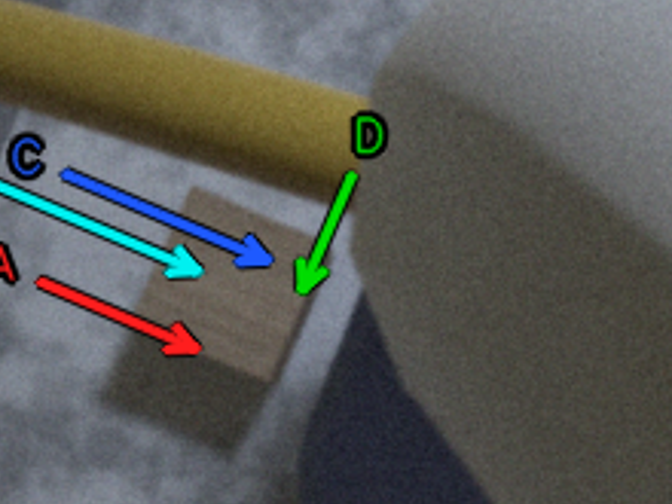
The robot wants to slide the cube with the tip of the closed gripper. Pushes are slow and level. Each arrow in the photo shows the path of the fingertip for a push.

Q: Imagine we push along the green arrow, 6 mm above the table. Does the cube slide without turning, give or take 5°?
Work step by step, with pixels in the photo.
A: The push goes from (351, 176) to (302, 289).
In the photo, it goes mostly down.
The center of mass is at (235, 288). Projected to the push's height, it's at (239, 291).
The push's line passes right of the center of mass.
Pushing down, right of the center of mass, turns it clockwise.
Answer: No.
